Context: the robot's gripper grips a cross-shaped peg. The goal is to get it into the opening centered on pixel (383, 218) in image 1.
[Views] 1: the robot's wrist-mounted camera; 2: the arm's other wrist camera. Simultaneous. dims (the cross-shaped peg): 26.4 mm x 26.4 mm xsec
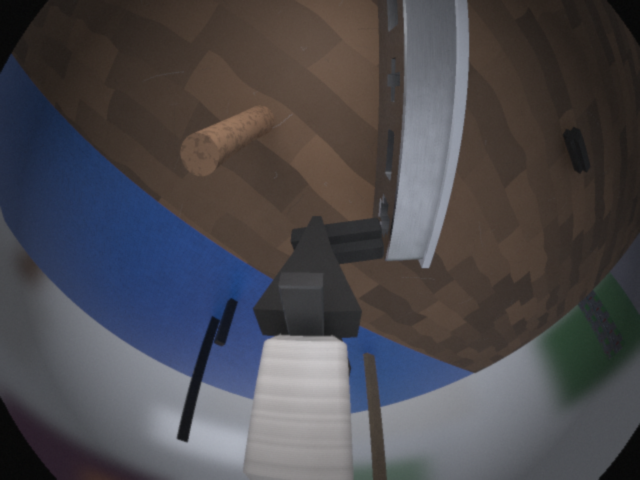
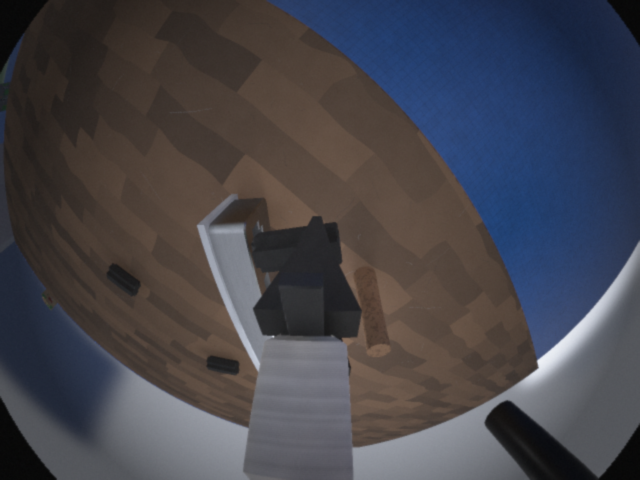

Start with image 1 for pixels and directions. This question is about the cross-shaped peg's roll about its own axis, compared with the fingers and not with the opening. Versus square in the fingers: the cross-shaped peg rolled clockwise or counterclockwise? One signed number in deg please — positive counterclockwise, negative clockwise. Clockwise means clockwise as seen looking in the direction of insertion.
-14

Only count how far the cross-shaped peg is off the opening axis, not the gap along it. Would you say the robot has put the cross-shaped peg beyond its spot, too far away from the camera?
No

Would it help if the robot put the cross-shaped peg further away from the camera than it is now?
Yes

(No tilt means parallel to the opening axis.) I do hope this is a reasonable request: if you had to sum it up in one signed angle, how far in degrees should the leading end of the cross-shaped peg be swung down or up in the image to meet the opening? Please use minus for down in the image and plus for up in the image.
-6°

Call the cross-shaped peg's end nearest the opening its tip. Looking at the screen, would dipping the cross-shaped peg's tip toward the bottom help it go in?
Yes

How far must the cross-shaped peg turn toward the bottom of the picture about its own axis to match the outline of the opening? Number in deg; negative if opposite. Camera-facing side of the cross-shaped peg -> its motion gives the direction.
-10

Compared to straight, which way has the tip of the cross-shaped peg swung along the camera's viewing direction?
Toward the camera

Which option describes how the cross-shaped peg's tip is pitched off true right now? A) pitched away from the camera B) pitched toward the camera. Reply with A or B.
B
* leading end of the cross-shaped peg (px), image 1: (380, 237)
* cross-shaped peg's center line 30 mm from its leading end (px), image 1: (335, 243)
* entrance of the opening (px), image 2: (258, 243)
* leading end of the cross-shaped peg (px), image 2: (258, 252)
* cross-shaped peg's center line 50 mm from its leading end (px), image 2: (328, 244)
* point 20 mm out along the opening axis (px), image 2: (283, 242)
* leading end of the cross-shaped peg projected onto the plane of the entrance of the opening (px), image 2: (251, 252)
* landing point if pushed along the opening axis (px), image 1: (388, 237)

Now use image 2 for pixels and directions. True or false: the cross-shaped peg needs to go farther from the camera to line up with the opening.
True

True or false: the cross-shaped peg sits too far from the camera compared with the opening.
False
